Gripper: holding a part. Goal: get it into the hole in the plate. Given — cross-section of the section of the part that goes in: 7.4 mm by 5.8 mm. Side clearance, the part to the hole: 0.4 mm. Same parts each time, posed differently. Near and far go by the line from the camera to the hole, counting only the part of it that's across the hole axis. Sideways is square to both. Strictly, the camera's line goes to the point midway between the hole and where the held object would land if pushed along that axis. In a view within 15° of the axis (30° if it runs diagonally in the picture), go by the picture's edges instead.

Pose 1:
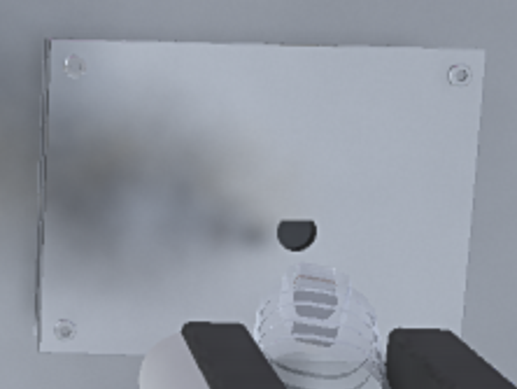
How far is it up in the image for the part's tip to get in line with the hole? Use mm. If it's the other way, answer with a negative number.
4

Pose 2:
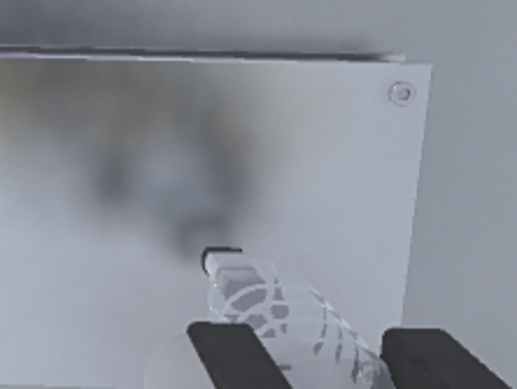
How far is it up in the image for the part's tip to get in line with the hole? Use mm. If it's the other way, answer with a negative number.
0

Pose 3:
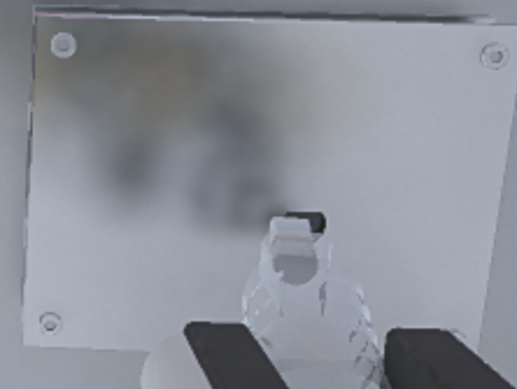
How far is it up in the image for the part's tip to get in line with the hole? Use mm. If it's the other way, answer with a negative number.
0

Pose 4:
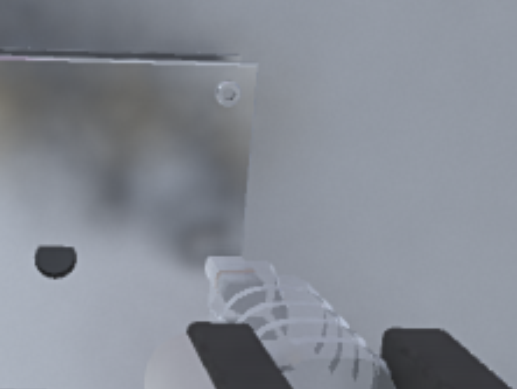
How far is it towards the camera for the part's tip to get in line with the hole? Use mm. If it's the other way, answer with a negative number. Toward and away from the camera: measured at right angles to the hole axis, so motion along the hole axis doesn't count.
16

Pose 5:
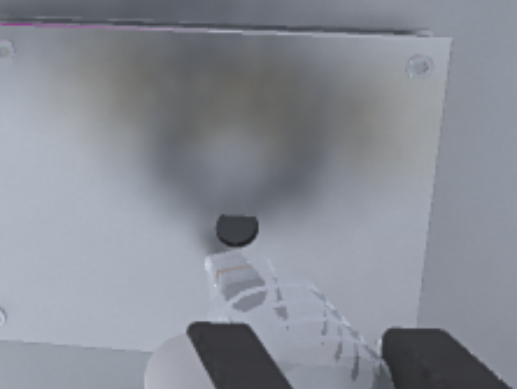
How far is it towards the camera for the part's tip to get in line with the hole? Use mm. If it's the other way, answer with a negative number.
3

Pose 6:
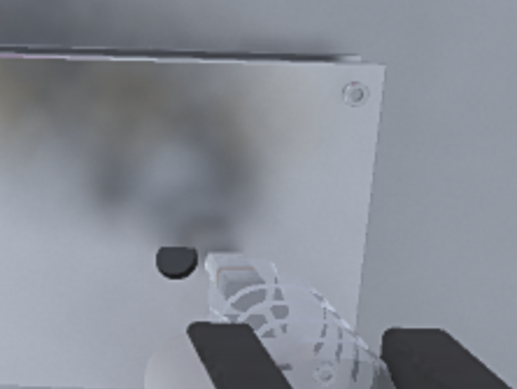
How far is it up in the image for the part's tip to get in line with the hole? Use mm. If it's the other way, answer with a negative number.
0

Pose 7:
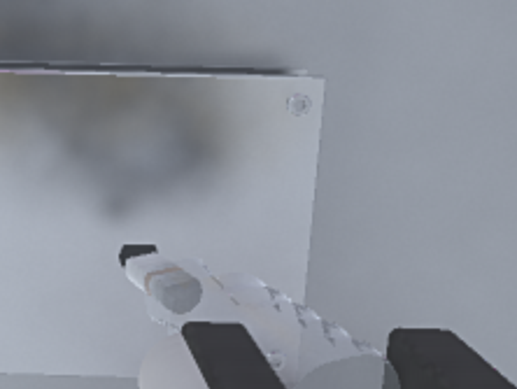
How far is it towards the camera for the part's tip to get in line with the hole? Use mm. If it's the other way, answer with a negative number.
-6
